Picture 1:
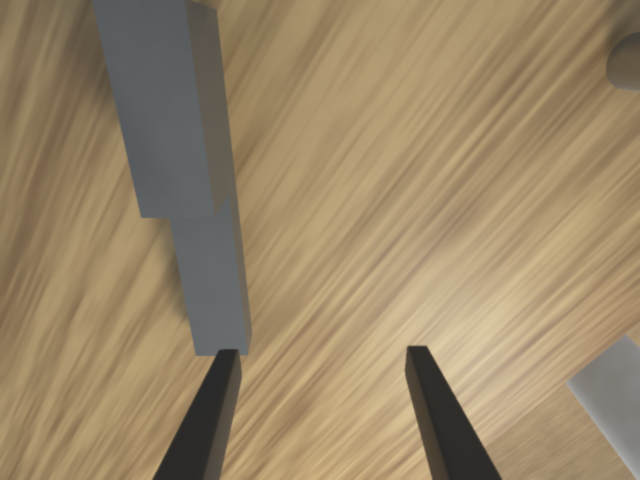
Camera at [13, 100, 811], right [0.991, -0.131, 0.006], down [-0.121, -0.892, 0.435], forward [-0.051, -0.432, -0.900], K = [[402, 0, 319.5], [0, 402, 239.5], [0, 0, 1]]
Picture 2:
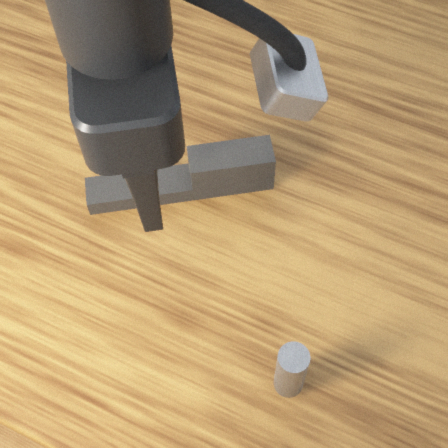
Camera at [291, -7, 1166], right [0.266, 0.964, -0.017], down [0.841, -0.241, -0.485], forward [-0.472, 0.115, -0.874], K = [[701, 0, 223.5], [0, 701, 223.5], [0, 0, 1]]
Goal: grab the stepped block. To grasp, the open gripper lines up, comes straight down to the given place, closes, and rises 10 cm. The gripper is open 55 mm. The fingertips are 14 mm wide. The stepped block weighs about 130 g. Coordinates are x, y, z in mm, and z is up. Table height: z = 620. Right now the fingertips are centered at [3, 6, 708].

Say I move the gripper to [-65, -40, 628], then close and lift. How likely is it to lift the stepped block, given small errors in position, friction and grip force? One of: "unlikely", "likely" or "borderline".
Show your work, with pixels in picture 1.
Open fingertips: [166, 336] and [262, 334]
Their height above the table: 8 mm
Way in: clear.
The fingers overlap it by 10 mm from their tips.
Width at the pads: 28 mm
Once gripped, the pads press on it head-on.
Weight: about 130 g
Center of mass: [193, 175], 98 mm horizontally from the middle of where it's gripped
The pads can hold that.
Answer: likely

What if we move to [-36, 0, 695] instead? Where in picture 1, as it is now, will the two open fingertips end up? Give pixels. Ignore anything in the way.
[147, 360] and [294, 358]

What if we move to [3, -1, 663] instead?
[261, 302] and [386, 300]

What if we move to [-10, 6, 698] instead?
[211, 345] and [365, 343]

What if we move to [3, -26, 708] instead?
[258, 427] and [409, 425]
